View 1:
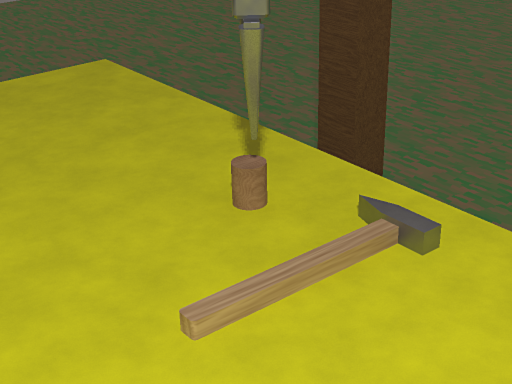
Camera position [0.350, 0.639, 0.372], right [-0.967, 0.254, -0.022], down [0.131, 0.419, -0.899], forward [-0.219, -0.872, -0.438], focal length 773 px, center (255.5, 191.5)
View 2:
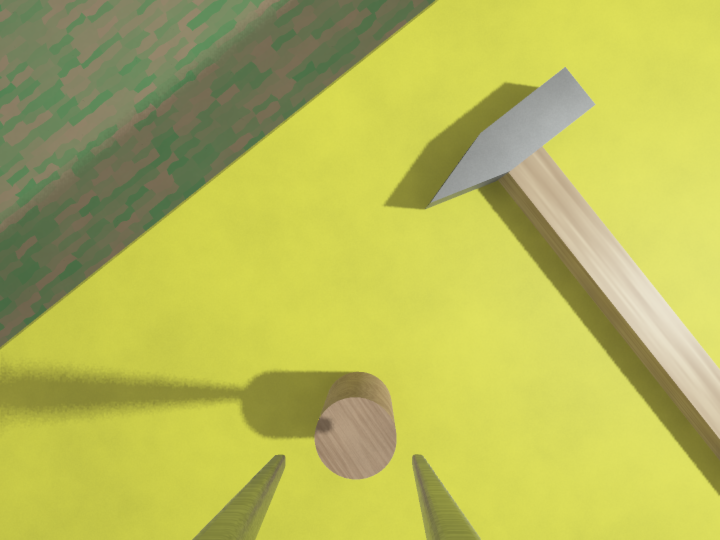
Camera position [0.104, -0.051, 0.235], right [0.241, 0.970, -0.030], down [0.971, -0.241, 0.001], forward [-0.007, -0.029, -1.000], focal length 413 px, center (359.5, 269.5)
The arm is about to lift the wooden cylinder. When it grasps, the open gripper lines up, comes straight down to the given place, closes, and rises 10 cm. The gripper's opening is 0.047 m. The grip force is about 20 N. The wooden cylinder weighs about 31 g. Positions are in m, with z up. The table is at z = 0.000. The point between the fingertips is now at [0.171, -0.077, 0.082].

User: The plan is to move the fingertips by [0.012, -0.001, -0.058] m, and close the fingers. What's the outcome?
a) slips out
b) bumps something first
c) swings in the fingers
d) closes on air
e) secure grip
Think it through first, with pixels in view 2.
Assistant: Open fingertips: [312, 431] and [404, 431]
Their height above the table: 0.024 m
Way in: clear.
The fingers overlap it by 0.023 m from their tips.
Width at the pads: 0.035 m
Once gripped, the pads press on it about 10° from head-on.
Weight: about 31 g
Center of mass: [357, 419], 0.006 m horizontally from the middle of where it's gripped
The pads can hold that.
Answer: e
